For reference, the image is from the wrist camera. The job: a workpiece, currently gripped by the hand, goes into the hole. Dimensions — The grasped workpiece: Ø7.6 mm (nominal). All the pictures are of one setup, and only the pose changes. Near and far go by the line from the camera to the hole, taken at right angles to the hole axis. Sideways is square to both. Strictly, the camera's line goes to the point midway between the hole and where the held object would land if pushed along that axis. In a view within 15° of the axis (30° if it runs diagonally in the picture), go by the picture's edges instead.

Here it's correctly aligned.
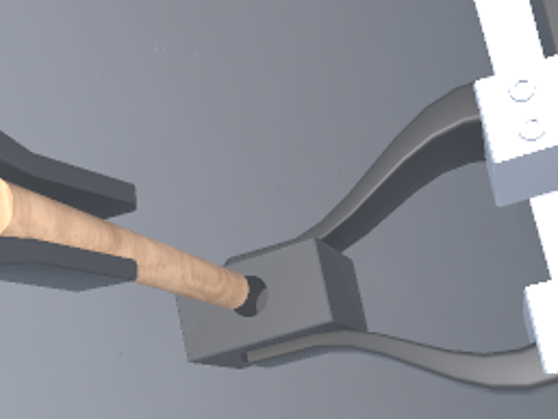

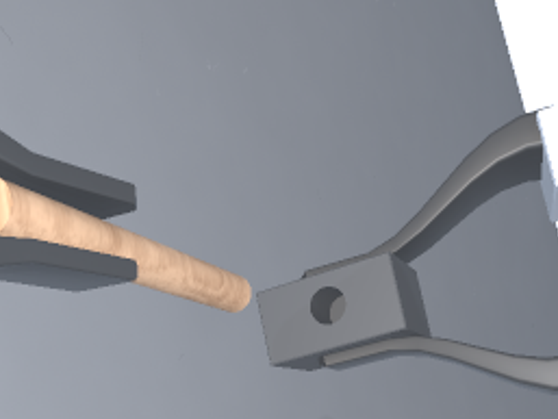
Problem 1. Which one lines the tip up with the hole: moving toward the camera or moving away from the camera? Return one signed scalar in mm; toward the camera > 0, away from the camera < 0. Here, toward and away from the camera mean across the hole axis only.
8
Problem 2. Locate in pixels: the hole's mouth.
x=327, y=305
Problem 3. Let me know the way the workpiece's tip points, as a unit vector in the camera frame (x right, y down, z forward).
[0.36, 0.04, 0.93]

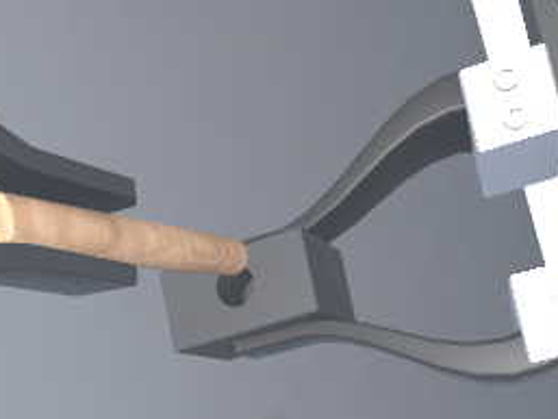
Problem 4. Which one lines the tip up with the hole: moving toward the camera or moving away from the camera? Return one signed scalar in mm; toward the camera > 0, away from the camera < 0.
-1
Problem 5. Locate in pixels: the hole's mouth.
x=235, y=286
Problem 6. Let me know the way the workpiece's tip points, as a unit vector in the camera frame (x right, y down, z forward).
[0.34, -0.10, 0.93]

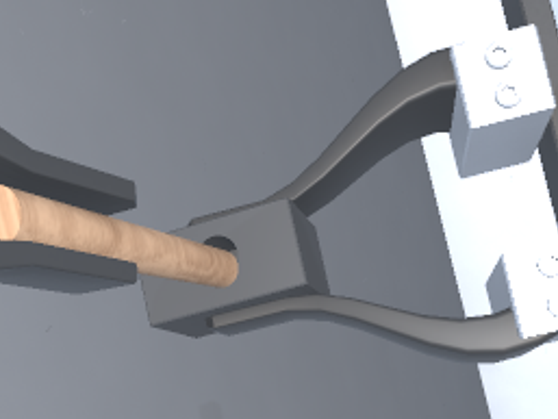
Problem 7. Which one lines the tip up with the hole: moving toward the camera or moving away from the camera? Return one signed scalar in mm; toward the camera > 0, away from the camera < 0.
-2
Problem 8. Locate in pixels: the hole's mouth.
x=217, y=257
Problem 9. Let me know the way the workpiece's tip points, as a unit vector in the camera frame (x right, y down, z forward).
[0.30, -0.06, 0.95]

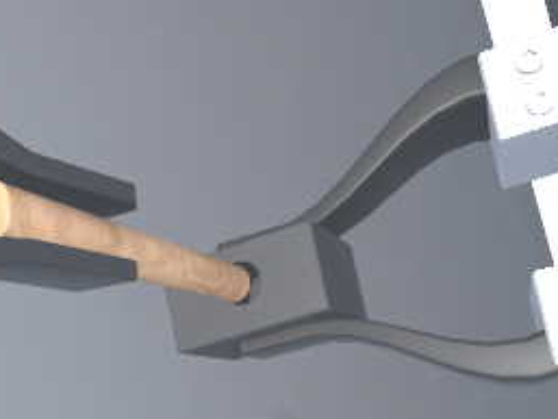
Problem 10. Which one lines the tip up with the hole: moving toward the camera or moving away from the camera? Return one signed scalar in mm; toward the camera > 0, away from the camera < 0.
2
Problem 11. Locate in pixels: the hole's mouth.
x=241, y=283
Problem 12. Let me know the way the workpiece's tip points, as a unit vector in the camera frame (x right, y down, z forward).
[0.35, 0.00, 0.94]

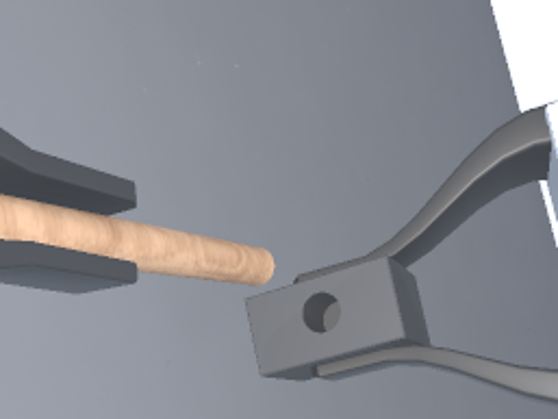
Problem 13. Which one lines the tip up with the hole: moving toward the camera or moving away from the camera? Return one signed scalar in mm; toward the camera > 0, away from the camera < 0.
9
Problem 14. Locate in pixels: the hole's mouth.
x=321, y=312
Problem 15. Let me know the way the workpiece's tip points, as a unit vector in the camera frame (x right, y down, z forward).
[0.47, -0.06, 0.88]
